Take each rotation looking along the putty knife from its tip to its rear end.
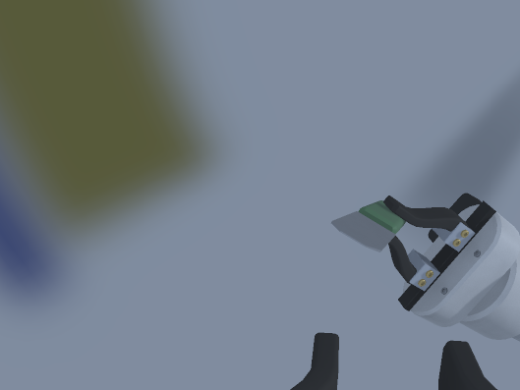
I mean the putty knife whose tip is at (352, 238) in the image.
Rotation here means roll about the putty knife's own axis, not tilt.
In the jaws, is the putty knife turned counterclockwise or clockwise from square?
Counterclockwise
